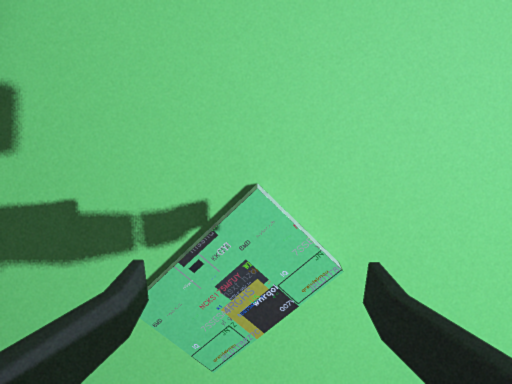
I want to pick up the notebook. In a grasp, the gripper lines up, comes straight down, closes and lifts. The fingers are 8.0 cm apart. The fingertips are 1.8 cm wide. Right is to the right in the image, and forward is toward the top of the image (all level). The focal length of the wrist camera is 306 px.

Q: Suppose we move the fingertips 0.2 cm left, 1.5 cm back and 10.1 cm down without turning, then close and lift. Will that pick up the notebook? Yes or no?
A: No

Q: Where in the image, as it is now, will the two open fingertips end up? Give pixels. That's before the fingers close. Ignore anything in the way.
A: (196, 213) and (311, 214)

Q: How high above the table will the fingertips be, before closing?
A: 0.5 cm

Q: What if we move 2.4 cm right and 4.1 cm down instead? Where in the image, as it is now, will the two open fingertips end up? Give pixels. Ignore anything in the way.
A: (223, 232) and (386, 233)

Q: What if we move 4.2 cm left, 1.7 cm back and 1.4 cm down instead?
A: (64, 294) and (252, 297)

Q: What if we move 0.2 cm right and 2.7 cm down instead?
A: (170, 245) and (348, 247)

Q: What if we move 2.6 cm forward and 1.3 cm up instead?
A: (122, 232) and (389, 235)
